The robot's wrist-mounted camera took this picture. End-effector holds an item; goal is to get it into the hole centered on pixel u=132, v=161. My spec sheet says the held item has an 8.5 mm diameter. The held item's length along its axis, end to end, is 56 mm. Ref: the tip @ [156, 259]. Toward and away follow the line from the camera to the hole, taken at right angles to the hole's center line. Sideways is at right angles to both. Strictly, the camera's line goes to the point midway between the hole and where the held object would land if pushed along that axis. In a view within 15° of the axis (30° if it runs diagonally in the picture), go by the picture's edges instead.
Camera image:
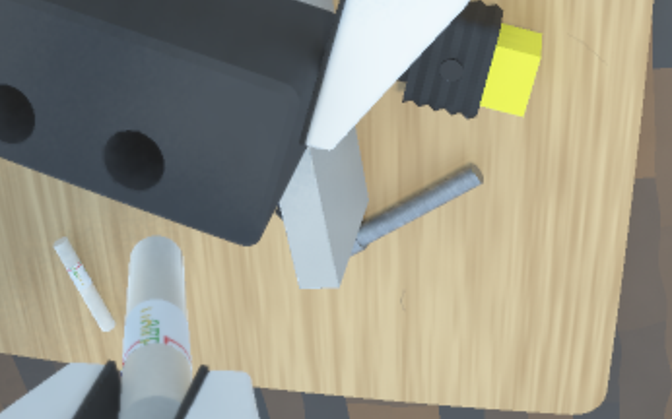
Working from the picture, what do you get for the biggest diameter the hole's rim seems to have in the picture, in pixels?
65
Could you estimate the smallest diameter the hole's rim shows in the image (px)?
54
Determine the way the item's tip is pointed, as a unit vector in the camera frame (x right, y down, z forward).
[-0.26, -0.23, 0.94]
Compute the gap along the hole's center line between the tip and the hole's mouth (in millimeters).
13.1
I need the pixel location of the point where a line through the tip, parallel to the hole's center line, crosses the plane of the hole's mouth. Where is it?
[182, 220]
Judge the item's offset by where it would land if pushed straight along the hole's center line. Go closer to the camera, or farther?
Closer.
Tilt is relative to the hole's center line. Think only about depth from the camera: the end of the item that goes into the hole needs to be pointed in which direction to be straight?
Toward the camera
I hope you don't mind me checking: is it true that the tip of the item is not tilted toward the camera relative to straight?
Yes
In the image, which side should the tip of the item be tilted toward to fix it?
Right
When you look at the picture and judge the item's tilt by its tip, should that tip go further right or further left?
The tip should go further right.
